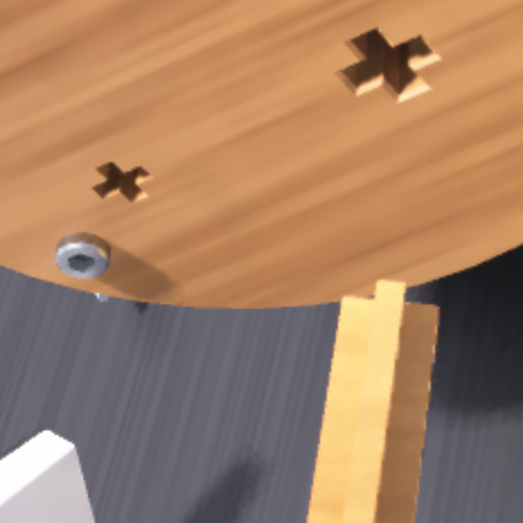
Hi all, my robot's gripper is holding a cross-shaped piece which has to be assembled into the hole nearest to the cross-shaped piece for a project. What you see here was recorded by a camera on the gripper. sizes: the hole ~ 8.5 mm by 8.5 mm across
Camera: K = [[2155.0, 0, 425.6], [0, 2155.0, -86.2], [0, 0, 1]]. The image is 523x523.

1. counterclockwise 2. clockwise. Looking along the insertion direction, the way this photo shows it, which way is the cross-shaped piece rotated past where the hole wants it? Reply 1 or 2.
2
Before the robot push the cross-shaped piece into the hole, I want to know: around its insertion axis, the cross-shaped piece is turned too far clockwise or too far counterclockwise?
Too far clockwise
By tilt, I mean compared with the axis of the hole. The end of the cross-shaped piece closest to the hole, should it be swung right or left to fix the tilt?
It should be swung left.
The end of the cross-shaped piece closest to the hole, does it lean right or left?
It leans right.
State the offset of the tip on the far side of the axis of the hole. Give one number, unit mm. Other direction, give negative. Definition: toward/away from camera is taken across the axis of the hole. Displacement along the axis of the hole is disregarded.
+1
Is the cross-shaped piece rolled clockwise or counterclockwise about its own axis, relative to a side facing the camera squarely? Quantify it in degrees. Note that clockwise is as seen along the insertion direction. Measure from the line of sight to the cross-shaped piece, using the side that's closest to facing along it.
counterclockwise, 4°
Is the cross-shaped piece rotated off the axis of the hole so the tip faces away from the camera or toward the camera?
toward
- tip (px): (391, 305)
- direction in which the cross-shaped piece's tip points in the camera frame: [0.10, -0.70, 0.70]
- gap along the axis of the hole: 27 mm
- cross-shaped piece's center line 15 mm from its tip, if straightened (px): (390, 459)
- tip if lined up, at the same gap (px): (386, 300)
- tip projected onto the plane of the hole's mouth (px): (391, 70)
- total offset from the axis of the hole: 1 mm
